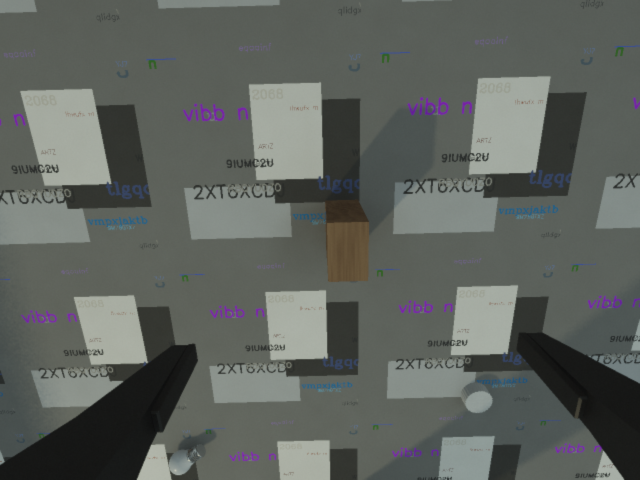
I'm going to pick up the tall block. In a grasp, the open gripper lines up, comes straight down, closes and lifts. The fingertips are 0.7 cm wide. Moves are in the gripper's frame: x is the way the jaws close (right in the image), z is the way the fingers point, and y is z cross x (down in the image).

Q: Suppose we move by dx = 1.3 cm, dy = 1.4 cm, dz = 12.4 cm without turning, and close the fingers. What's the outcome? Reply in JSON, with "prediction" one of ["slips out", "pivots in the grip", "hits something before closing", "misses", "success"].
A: {"prediction": "success"}
